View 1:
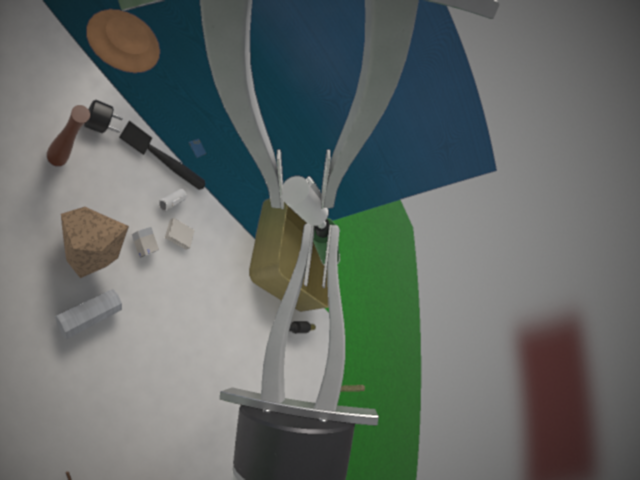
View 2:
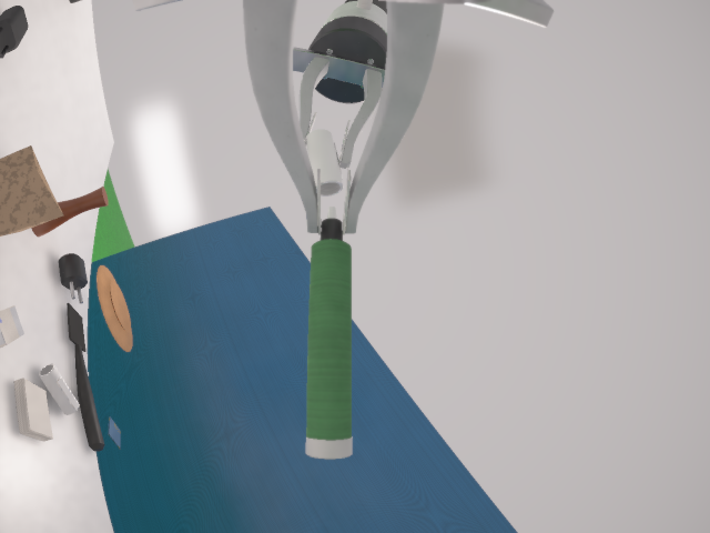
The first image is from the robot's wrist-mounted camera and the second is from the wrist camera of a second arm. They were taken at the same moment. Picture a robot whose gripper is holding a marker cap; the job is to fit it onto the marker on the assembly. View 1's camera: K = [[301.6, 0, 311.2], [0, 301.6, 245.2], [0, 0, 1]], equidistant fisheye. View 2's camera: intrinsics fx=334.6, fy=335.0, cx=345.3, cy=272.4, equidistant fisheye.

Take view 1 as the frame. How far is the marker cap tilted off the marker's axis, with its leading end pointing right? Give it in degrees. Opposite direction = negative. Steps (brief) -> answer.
Leading end at [315, 213]
30 mm back along its center line: [299, 195]
If it were straight, that would be at [310, 193]
The difference has a component of 11.0 px left
At about 1.93 px/mm, that's 11.0 / 1.93 = 5.7 mm
Its rear end leans asin(5.7 / 30) = 11° that way, so its leading end points right
Final answer: 11
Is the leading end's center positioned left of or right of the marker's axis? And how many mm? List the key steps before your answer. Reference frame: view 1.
Leading end at [315, 213], marker at [320, 219]
Gap along the axis ≈ 11.8 mm
Pushed straight on, it lands at [317, 219]
Its miss has a component of 2.9 px left
Scale that way ≈ 1.55 px/mm
Offset = 2.9 / 1.55 = 1.9 mm
Final answer: 1.9 mm left
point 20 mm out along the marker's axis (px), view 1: [317, 208]
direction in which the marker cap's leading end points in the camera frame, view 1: [0.30, 0.22, 0.93]
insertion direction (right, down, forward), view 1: [0.11, 0.25, 0.96]
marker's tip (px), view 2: [332, 208]
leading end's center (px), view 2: [329, 189]
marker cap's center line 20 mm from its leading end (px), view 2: [323, 159]
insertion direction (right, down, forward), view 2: [0.00, 0.94, -0.35]
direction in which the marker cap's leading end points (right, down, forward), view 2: [0.19, 0.94, -0.30]
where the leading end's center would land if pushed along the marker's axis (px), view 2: [328, 207]
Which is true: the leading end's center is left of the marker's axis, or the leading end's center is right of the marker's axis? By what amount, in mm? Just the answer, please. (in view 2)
1.9 mm left
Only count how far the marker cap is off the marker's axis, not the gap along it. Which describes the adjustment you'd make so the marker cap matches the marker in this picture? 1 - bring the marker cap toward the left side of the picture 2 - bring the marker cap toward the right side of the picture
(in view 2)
2
